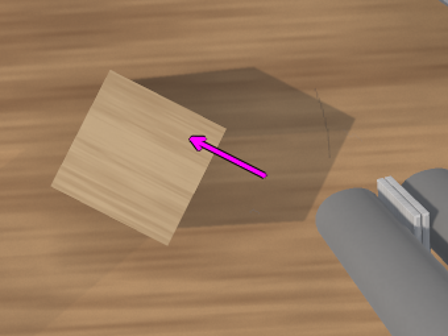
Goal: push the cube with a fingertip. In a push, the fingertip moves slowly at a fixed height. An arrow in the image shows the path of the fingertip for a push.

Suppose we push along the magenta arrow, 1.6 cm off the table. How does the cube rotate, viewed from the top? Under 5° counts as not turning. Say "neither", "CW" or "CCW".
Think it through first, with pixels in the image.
The push goes from [264, 175] to [192, 138].
In the image, it goes mostly left.
The center of mass is at [136, 156].
The push's line passes above the center of mass.
Pushing left, above the center of mass, turns it counterclockwise.
Answer: CCW
